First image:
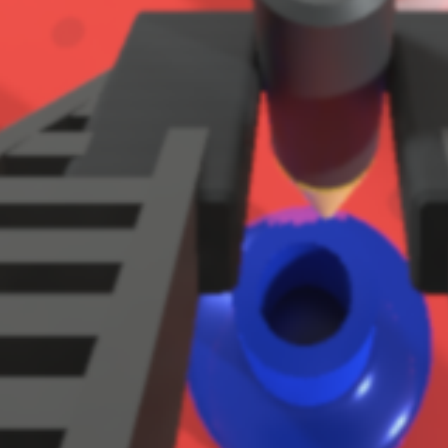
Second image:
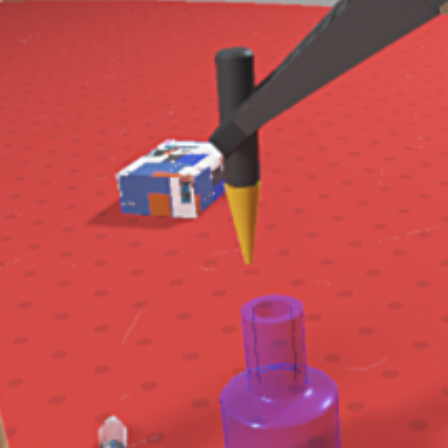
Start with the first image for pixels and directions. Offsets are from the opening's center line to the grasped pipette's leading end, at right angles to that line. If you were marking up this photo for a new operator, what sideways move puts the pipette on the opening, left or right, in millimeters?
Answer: Left, 2.4 mm
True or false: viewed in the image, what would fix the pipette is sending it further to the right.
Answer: False
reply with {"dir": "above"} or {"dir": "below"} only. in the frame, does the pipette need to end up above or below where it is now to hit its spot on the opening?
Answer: {"dir": "below"}
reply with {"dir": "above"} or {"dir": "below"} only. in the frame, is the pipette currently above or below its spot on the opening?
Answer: {"dir": "above"}
